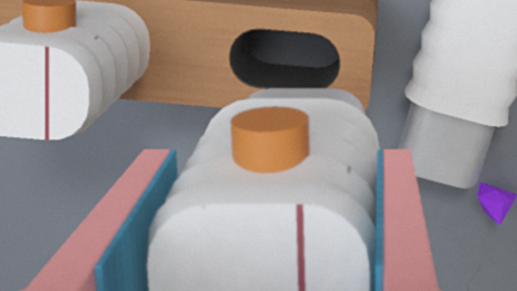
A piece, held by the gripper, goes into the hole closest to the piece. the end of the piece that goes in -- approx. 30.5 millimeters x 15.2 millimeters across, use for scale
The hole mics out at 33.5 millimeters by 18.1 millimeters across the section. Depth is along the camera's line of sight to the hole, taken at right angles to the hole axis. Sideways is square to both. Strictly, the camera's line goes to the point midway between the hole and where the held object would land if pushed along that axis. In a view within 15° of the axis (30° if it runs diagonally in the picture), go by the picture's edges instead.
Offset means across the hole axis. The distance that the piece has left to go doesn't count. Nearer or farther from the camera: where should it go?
farther
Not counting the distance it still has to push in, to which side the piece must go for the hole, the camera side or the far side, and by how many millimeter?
To the far side, 6.0 mm.
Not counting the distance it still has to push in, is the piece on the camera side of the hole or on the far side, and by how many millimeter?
On the camera side, 6.0 mm.
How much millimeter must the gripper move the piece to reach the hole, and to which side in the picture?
10.4 mm to the left
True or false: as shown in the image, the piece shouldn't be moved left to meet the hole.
False
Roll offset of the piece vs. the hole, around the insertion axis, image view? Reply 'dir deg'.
ccw 5
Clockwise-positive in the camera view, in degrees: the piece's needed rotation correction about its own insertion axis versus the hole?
5°
